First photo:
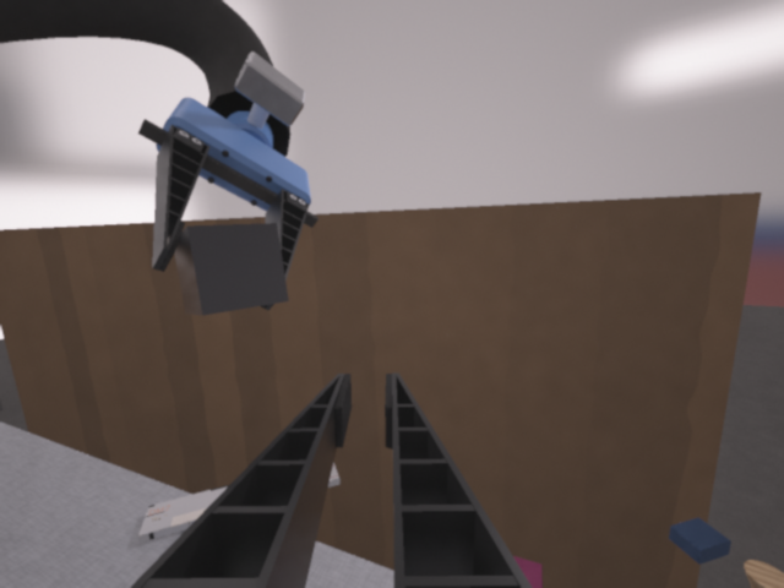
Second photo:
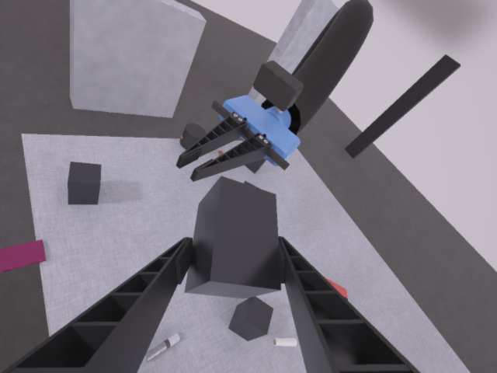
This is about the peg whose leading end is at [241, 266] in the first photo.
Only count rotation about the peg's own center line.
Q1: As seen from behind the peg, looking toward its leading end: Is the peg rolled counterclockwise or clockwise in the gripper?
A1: Clockwise
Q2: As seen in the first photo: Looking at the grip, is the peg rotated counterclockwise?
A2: Yes
